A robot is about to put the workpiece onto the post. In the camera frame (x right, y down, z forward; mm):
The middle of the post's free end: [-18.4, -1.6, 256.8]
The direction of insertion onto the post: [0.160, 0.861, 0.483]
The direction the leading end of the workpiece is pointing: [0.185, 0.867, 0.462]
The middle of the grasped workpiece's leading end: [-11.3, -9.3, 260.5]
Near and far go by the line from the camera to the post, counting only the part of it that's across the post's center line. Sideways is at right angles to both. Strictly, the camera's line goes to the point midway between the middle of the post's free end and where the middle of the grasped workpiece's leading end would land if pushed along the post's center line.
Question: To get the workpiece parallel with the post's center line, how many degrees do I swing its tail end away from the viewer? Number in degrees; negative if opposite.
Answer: -1
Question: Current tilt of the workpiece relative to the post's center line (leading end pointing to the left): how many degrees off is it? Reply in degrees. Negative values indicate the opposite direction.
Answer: -1
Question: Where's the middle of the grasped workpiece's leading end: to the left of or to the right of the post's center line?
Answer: Right
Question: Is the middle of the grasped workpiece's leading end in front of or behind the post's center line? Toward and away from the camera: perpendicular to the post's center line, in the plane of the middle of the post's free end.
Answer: Behind
